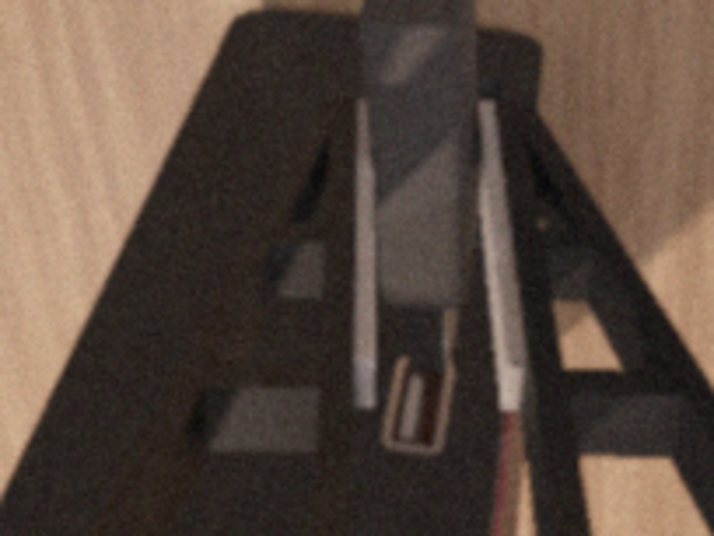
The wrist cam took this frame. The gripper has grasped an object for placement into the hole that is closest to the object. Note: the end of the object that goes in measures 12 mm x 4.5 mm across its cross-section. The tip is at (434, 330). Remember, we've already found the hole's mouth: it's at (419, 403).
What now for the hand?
Tilt the object's tail end 3° right and 4° away from the camera, pivoting on its tip. Move the object 1.5 mm left and 2.4 mm away from the camera. Then slide it straight in.
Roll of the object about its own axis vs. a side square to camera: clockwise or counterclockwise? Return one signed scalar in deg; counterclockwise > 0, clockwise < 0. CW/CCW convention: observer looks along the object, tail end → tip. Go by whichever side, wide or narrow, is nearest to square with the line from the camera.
-9
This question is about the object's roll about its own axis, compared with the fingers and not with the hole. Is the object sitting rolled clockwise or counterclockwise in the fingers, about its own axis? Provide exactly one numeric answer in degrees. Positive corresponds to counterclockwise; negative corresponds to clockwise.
-9
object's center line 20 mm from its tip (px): (429, 199)
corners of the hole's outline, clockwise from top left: (405, 361), (447, 367), (434, 448), (388, 442)
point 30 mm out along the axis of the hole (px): (426, 210)
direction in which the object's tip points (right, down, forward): [0.07, 0.80, 0.59]
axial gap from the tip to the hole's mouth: 14.6 mm
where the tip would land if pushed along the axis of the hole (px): (430, 419)
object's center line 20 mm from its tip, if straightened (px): (440, 191)
